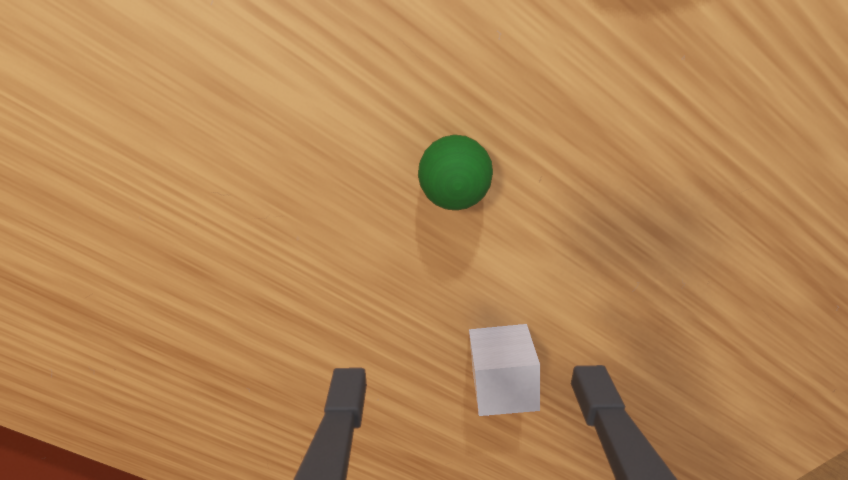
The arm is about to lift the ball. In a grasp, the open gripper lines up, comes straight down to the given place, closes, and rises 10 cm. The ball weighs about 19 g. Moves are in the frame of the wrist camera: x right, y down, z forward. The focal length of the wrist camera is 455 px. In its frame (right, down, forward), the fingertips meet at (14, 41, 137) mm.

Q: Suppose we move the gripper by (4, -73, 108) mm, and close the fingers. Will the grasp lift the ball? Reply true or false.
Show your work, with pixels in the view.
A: Open fingertips: (399, 181) and (513, 179)
Their height above the table: 17 mm
Way in: clear.
The fingers overlap it by 23 mm from their tips.
Width at the pads: 38 mm
Once gripped, the pads press on it about 10° from head-on.
Weight: about 19 g
Center of mass: (455, 173), 5 mm horizontally from the middle of where it's gripped
The pads can hold that.
Answer: true

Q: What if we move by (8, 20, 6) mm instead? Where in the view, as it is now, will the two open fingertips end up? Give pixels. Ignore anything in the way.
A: (394, 433) and (590, 431)

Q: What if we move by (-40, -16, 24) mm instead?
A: (262, 310) and (437, 309)

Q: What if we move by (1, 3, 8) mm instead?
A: (371, 378) and (565, 376)

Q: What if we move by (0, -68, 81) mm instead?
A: (387, 183) and (516, 182)
